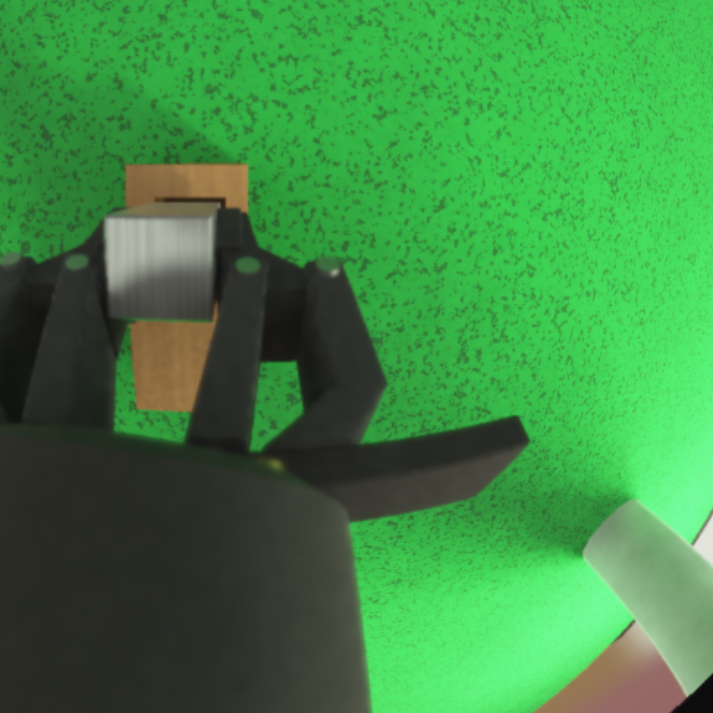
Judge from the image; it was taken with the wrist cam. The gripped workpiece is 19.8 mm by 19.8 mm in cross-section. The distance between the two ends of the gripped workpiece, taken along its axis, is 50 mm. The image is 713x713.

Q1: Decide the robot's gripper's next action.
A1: It's lined up and straight, so guide it straight in.

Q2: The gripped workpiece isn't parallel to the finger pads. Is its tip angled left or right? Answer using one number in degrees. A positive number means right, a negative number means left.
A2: 0

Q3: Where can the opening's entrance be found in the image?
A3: [190, 233]

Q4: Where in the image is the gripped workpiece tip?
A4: [186, 235]

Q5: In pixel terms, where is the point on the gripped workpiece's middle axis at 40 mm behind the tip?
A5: [165, 260]

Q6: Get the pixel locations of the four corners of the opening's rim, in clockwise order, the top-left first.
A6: [154, 197], [226, 197], [226, 268], [155, 267]

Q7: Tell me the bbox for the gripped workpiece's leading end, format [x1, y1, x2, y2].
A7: [155, 204, 218, 266]

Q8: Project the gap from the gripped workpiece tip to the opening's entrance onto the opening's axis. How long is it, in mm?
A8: Can't tell exactly when looking along the axis: probably 0 to 10 mm. A look from the side would help.

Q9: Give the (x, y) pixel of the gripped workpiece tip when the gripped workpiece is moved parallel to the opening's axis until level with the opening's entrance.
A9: [188, 233]
